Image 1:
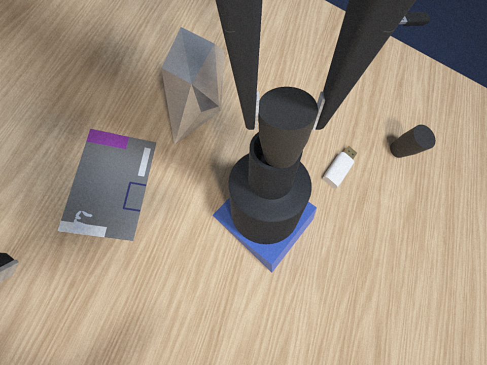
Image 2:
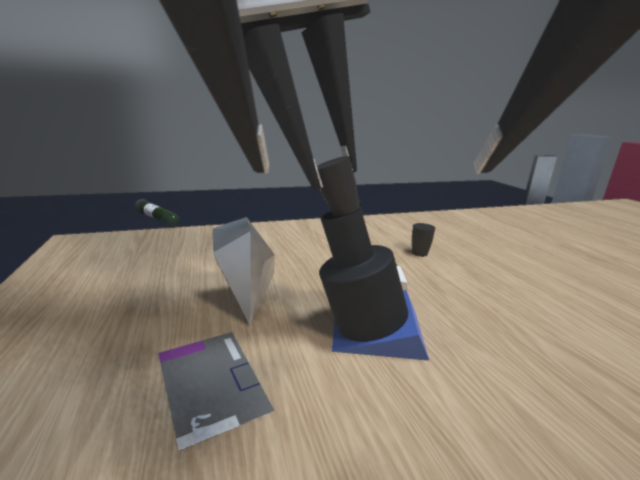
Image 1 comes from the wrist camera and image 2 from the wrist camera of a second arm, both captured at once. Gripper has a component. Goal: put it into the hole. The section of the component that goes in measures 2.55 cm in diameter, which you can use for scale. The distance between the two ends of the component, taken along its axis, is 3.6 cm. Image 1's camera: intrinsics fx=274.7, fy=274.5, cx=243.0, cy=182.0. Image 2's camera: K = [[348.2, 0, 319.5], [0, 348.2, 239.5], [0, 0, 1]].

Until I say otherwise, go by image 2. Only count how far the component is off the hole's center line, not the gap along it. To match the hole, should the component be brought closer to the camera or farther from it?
Farther

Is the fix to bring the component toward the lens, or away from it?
Away from the lens, 2.6 mm.

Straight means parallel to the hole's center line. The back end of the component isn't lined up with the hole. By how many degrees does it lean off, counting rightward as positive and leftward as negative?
-2°

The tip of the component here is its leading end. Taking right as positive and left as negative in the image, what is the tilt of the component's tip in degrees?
2°

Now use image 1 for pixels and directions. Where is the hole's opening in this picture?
(276, 147)

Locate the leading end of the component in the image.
(280, 154)

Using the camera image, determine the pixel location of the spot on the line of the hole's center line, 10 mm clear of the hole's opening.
(277, 137)

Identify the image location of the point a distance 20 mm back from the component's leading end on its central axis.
(284, 130)

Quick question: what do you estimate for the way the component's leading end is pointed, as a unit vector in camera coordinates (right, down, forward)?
[0.03, 0.50, 0.87]

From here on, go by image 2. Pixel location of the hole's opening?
(340, 212)

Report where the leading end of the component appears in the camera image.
(346, 210)

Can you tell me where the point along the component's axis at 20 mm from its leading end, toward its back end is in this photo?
(337, 184)

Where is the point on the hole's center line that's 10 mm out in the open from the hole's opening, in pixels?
(336, 199)

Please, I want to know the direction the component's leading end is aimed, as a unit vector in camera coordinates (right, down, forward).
[0.33, 0.89, 0.32]

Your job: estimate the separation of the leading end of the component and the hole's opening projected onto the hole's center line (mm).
0.5

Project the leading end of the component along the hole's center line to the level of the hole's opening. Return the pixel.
(346, 211)

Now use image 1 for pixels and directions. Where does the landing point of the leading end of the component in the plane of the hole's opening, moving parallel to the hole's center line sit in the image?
(280, 154)

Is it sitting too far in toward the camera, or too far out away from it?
Too far in toward the camera

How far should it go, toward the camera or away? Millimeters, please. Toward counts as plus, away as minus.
-4.1 mm
